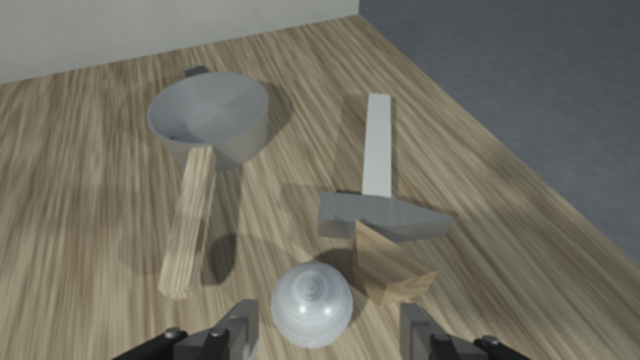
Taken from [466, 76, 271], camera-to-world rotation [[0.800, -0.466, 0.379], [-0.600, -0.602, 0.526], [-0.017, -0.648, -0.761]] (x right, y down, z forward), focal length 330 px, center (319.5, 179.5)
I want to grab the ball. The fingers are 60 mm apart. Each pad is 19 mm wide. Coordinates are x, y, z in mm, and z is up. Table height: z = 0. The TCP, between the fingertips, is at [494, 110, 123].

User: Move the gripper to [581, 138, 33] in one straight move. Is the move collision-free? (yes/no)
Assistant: no
